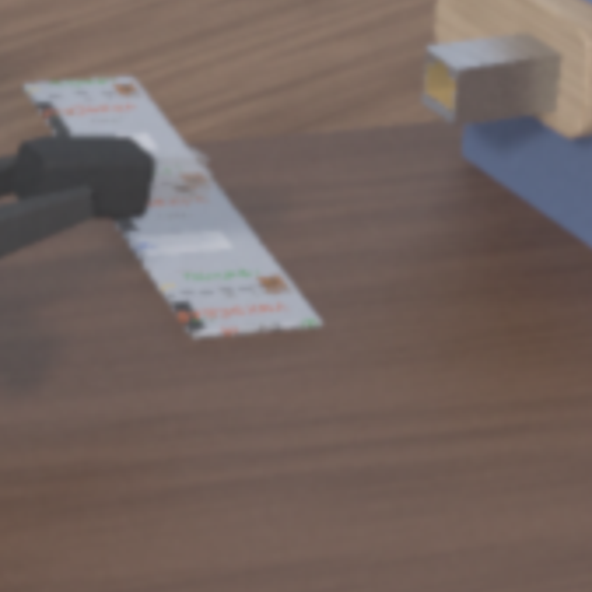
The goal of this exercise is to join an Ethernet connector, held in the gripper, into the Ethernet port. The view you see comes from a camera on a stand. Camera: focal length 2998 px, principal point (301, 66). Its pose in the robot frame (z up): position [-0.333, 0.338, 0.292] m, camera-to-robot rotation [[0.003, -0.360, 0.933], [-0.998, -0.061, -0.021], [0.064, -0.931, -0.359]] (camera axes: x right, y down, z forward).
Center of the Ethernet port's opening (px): (440, 86)
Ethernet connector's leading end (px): (198, 177)
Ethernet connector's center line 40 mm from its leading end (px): (30, 176)
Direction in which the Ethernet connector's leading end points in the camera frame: [0.86, 0.03, 0.52]
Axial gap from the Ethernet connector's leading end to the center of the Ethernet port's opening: 69.6 mm
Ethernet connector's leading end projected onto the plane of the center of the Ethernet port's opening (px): (472, 135)
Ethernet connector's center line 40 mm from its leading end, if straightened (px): (28, 204)
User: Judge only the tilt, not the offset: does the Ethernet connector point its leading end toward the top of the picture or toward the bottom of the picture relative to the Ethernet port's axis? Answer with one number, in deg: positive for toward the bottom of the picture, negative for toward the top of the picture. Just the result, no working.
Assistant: 8
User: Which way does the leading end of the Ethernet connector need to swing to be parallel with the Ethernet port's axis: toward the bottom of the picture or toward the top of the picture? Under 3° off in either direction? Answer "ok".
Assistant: Up
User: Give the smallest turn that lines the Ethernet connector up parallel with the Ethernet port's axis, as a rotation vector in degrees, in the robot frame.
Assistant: [-8, -4, 0]
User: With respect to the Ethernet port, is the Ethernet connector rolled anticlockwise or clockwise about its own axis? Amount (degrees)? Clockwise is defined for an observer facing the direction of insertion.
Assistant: Hard to tell from this view: probably between 25° clockwise and 6° anticlockwise. I'd look again from closer, or from another side.
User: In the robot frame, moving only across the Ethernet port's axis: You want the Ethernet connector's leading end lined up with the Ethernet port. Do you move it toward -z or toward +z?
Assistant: +z
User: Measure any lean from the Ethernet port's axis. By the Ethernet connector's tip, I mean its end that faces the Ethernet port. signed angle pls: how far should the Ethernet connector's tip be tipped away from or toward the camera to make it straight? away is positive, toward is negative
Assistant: -4°
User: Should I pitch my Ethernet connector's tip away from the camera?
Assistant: No.
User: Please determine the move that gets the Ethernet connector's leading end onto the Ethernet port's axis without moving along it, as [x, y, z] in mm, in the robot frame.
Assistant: [13.4, 7.4, 6.2]
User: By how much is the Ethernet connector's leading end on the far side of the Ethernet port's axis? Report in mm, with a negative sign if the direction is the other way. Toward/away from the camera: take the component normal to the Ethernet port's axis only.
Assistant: -11.2
